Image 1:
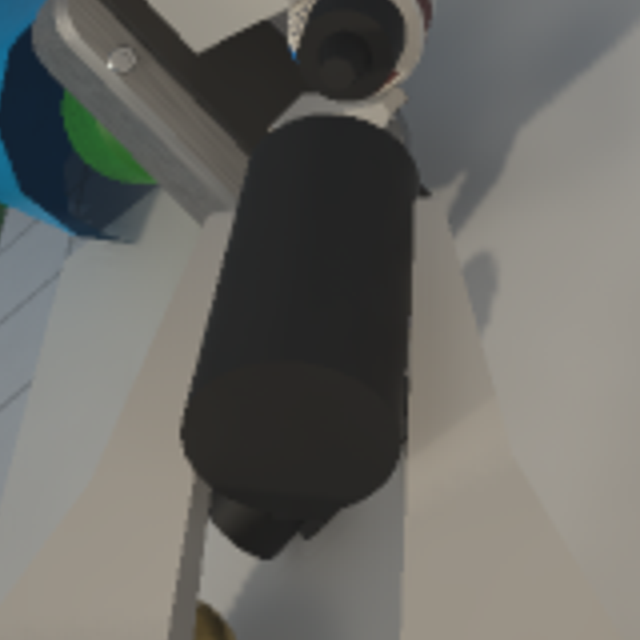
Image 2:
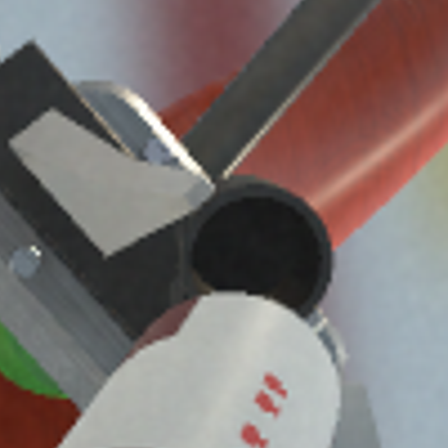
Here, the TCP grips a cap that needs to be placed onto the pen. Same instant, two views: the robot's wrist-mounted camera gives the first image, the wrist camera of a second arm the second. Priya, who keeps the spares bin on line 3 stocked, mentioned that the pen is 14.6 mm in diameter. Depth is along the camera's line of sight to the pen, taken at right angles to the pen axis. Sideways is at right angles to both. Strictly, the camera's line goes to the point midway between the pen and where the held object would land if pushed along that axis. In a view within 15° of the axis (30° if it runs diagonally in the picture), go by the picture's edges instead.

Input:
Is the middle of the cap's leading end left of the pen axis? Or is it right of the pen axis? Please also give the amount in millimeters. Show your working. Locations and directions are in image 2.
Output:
Leading end at (256, 261), pen at (260, 337)
Gap along the axis ≈ 29.3 mm
Pushed straight on, it lands at (215, 330)
Its miss has a component of 42.9 px left
Scale that way ≈ 9.69 px/mm
Offset = 42.9 / 9.69 = 4.4 mm
=> 4.4 mm left
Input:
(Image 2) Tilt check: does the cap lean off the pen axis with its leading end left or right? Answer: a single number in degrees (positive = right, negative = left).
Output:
6
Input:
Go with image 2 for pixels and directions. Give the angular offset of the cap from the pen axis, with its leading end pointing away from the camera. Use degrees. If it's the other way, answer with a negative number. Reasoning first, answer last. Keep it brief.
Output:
Leading end at (256, 261)
30 mm back along its center line: (243, 242)
If it were straight, that would be at (286, 209)
The difference has a component of 47.1 px farther from the camera
At about 6.83 px/mm, that's 47.1 / 6.83 = 6.9 mm
Its back end leans asin(6.9 / 30) = 13° that way, so its leading end points closer to the camera
=> -13
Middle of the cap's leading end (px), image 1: (333, 183)
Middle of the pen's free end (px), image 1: (337, 73)
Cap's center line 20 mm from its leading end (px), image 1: (312, 311)
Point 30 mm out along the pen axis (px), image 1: (297, 161)
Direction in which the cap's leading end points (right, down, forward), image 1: [-0.01, -0.51, 0.86]
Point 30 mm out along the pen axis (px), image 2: (295, 265)
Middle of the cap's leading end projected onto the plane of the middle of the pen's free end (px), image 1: (366, 94)
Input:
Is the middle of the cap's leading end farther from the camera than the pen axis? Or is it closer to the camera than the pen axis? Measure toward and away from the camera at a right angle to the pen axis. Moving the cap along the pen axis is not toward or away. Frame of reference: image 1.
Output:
Farther
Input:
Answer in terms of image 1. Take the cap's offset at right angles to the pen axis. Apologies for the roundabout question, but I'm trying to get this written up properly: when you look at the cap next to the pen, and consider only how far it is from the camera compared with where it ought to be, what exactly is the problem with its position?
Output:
It's too far from the camera
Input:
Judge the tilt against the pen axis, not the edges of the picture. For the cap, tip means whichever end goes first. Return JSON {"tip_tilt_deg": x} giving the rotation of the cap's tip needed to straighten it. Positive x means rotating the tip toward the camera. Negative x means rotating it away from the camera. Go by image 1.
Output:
{"tip_tilt_deg": -13}
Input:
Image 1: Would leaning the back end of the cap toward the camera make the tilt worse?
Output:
No
